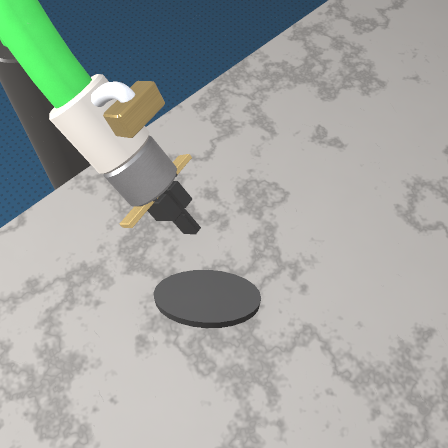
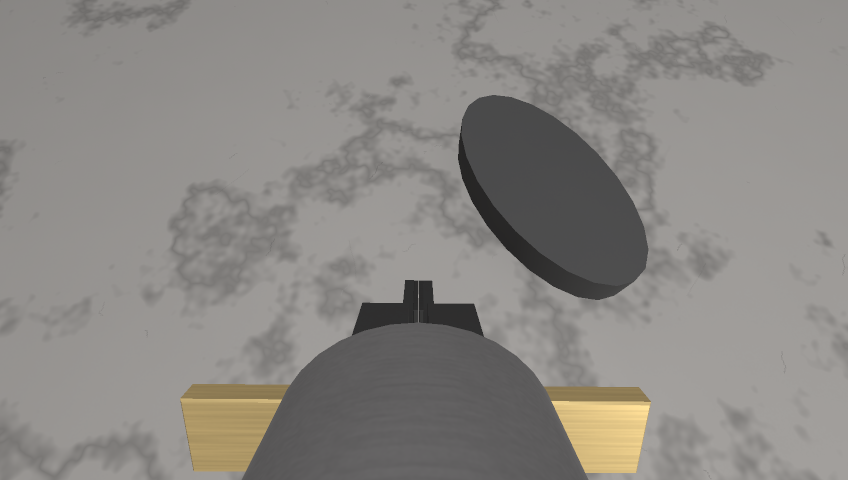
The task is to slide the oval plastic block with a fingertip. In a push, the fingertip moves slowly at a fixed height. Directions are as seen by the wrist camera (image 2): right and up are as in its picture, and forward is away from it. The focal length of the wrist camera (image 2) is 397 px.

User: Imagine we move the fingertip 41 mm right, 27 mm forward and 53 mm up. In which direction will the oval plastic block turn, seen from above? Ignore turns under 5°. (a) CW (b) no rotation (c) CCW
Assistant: a
